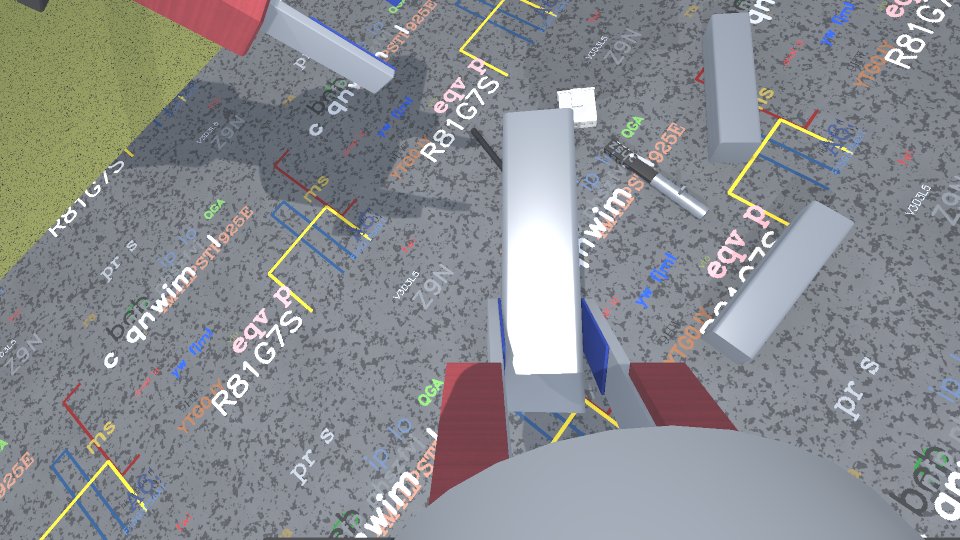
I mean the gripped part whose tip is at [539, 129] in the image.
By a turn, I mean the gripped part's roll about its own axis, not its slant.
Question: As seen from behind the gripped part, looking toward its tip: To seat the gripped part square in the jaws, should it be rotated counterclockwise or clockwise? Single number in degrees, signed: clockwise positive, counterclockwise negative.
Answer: 10
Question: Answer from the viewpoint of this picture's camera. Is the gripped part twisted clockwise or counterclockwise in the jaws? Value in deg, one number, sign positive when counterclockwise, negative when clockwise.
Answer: 10
